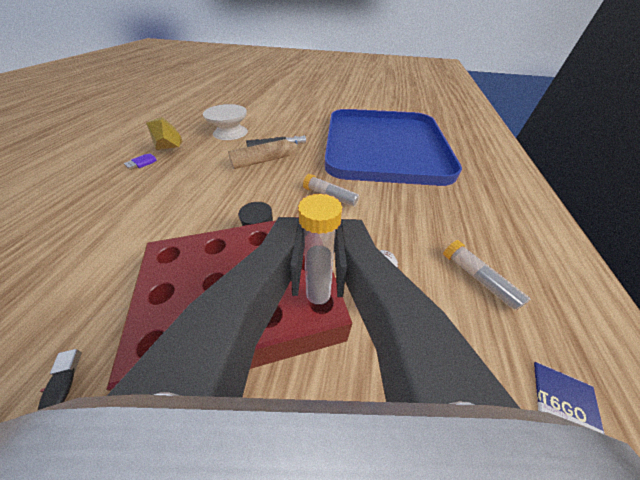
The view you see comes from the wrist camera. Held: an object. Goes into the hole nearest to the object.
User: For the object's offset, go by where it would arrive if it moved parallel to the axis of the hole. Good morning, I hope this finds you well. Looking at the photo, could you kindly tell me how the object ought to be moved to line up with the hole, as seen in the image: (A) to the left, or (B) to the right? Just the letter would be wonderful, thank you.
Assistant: B

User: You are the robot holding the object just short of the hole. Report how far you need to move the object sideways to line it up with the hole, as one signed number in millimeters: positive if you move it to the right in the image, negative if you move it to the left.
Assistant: +1.9 mm
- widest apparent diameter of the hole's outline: 24 px
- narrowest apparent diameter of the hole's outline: 22 px
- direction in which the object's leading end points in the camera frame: [-0.02, 0.71, 0.70]

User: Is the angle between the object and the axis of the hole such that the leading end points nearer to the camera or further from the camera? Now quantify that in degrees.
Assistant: nearer, 3°

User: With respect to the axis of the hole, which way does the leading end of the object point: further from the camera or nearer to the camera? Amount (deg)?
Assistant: nearer, 3°
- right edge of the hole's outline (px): [333, 302]
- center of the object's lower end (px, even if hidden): [318, 294]
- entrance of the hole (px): [321, 302]
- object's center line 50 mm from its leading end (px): [319, 228]
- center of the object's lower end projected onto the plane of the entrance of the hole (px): [318, 301]
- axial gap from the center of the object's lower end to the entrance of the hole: 9.0 mm

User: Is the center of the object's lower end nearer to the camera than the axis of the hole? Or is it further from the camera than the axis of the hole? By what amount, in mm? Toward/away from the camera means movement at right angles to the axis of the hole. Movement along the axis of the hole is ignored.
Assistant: 0.0 mm
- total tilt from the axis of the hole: 3°
